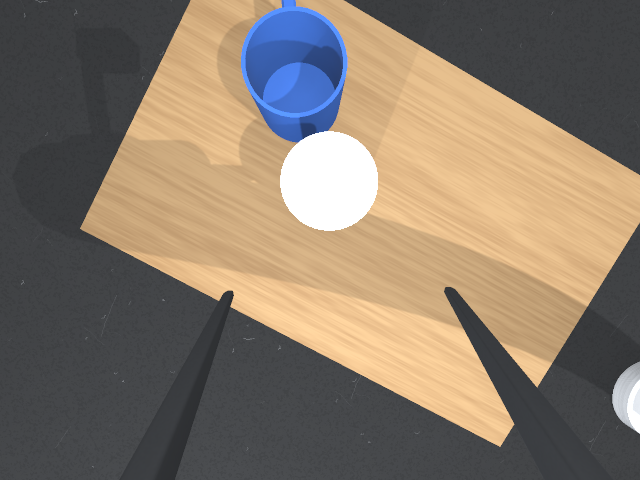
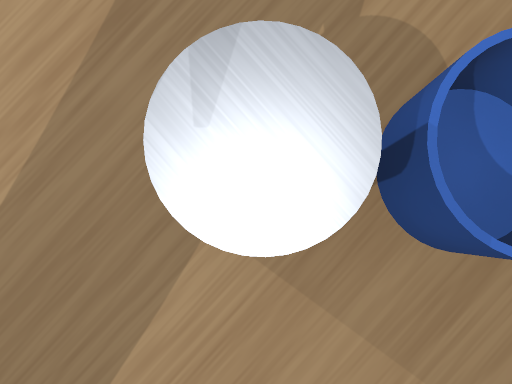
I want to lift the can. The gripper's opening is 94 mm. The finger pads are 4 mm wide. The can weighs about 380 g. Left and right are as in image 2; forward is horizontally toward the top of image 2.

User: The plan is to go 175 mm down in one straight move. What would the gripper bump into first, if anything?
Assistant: Nothing
